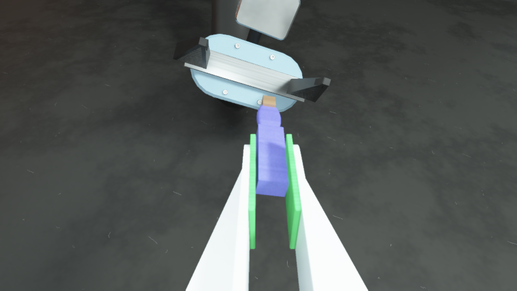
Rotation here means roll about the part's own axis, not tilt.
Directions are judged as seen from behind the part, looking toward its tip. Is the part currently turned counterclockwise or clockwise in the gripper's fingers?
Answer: clockwise
